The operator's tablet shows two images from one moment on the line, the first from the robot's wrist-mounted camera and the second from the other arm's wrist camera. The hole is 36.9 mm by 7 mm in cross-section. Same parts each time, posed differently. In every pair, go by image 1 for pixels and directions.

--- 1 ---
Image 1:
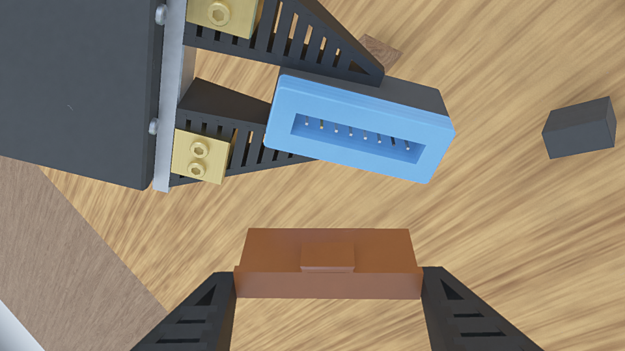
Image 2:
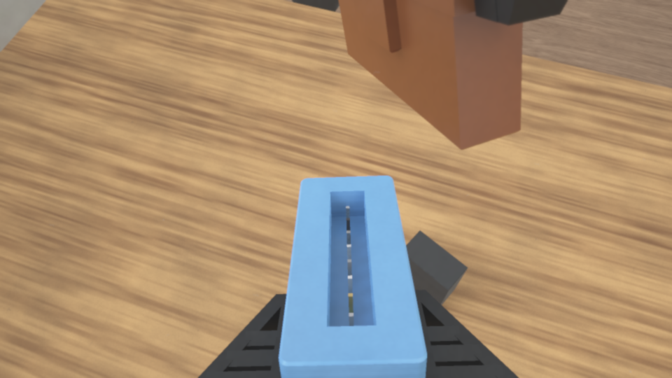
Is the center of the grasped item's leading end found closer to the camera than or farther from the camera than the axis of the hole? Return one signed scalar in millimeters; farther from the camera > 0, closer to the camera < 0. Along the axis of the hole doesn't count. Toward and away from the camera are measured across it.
6.8
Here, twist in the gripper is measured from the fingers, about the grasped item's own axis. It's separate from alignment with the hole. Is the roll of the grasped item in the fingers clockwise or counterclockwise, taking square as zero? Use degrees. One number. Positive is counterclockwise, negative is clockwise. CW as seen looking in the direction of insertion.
-1.0
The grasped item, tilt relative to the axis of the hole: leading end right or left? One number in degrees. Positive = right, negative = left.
-0.2
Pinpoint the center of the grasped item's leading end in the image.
(327, 239)

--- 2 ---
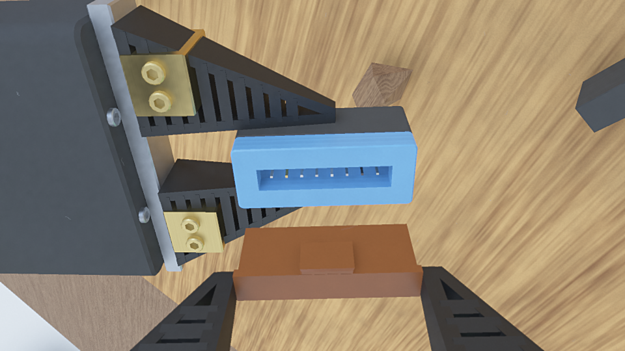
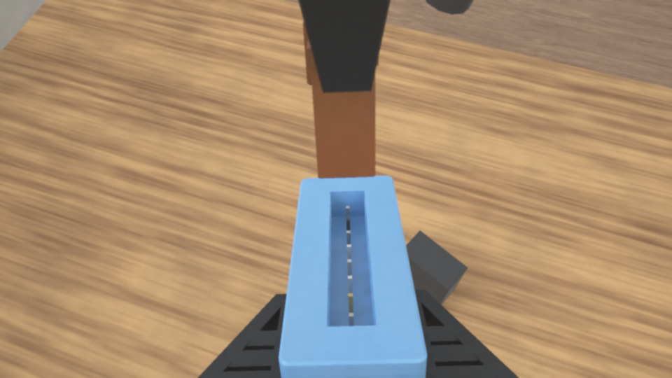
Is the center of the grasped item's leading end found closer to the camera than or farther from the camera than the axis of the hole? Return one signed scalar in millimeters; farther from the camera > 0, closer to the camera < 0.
0.0
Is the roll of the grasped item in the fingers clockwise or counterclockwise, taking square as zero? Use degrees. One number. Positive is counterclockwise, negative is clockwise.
0.0
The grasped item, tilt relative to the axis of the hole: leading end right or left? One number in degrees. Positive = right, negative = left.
0.0
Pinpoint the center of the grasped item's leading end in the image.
(326, 236)

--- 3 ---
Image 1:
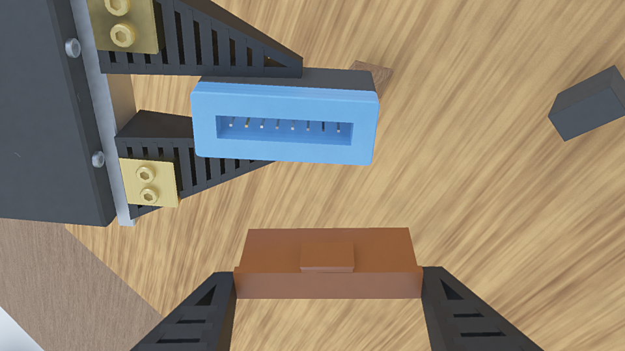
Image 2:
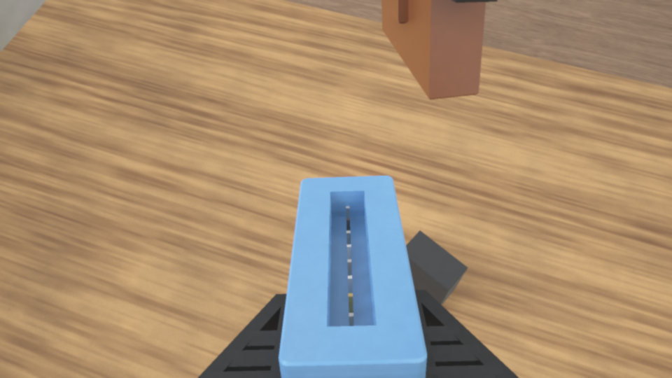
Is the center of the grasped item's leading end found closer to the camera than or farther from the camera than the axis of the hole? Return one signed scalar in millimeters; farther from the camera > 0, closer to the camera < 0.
12.8
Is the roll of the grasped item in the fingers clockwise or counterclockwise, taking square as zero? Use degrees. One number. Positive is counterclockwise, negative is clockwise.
-0.1
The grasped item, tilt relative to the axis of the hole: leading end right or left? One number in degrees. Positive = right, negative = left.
1.2
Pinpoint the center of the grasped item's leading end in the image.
(328, 238)

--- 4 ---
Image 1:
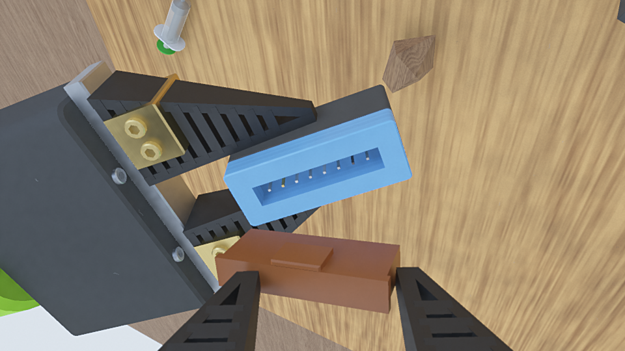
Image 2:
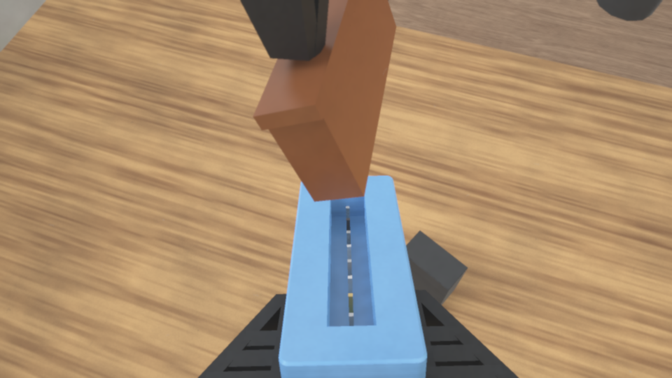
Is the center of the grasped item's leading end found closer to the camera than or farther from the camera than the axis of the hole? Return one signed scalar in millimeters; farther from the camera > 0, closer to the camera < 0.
2.4
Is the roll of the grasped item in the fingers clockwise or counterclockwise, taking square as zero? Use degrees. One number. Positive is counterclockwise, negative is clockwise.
2.2
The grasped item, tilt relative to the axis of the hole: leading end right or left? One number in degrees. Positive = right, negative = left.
20.7
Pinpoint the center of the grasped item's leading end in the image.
(322, 248)

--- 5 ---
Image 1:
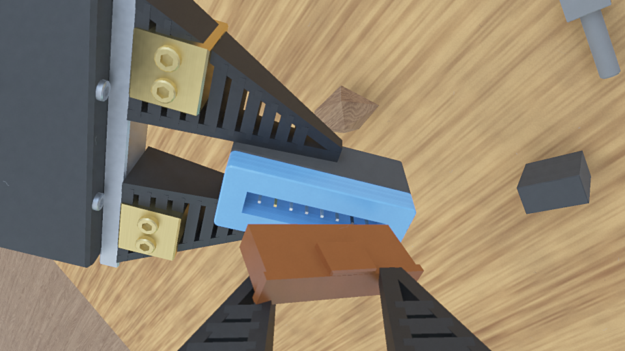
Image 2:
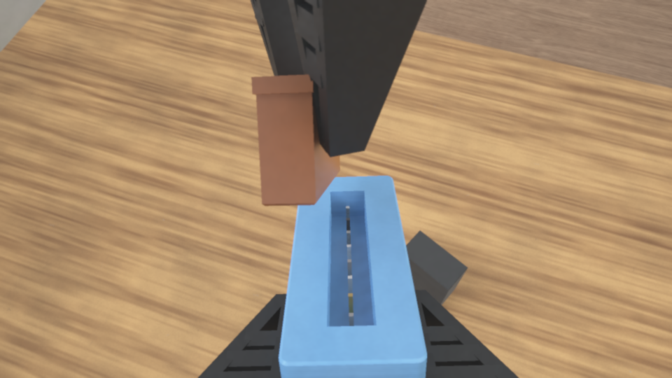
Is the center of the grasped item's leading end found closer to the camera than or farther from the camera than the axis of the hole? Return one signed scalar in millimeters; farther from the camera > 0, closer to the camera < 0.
-5.8
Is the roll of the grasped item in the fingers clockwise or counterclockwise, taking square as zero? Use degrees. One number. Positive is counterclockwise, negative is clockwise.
-24.0
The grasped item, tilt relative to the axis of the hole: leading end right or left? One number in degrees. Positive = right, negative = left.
-21.5
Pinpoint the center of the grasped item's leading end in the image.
(318, 234)
